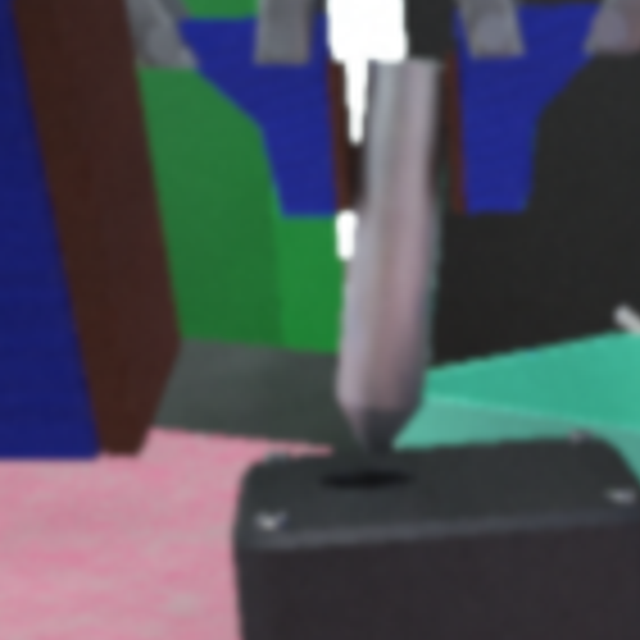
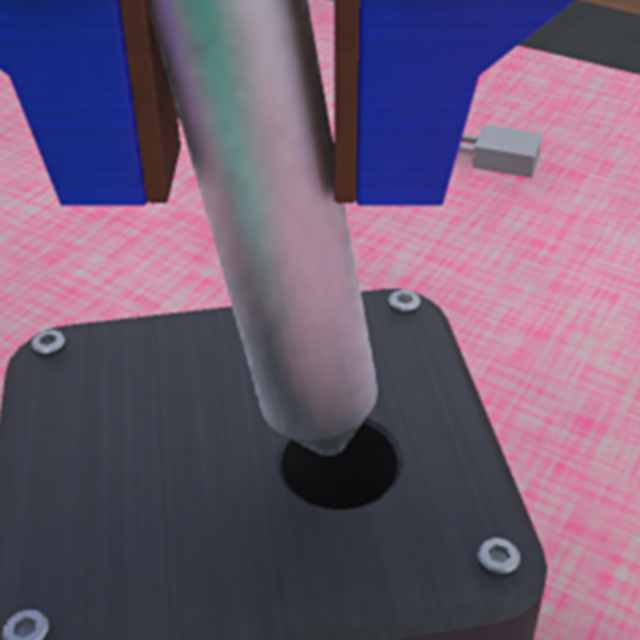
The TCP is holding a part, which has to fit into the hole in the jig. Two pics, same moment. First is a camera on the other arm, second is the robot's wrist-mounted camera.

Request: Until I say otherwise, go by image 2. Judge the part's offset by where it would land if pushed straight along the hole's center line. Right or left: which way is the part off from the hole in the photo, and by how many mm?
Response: Left, 1.0 mm
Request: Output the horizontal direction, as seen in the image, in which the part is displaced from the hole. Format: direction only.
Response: left
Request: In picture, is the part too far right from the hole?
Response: No
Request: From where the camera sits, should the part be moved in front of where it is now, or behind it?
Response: behind
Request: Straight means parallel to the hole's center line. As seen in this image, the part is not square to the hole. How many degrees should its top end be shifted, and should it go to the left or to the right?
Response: 9 degrees, to the right
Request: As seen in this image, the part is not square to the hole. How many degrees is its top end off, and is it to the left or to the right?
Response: 9 degrees, to the left
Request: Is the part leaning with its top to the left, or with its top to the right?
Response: Top to the left
